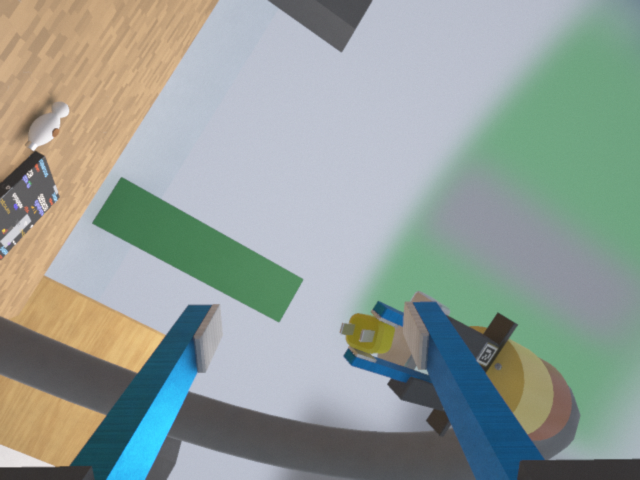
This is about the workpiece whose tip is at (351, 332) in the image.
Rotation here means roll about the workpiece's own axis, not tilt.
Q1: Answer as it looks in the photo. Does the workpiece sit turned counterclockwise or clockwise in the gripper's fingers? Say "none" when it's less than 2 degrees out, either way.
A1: Counterclockwise
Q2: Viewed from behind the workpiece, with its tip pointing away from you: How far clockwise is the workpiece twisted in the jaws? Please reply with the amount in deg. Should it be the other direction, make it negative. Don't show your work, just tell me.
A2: +19
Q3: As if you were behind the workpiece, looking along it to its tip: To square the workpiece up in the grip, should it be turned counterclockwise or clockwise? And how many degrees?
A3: Counterclockwise, 19 degrees
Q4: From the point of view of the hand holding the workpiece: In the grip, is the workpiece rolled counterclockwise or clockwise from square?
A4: Clockwise
